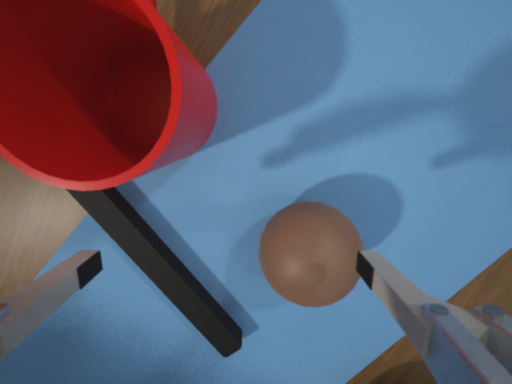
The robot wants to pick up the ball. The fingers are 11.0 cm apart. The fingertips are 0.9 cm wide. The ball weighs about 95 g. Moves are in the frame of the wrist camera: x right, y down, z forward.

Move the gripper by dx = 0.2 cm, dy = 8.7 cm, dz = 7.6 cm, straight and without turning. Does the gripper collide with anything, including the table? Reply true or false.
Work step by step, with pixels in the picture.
Path of the gripper's tip: (229, 260) to (242, 353)
Height above the table: 9.0 cm to 3.6 cm
Nothing is in the way.
Answer: false

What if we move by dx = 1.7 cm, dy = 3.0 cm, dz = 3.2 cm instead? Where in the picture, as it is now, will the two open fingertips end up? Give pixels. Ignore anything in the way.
(167, 299) and (366, 299)

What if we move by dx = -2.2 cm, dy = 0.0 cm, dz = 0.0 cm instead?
(50, 259) and (306, 260)
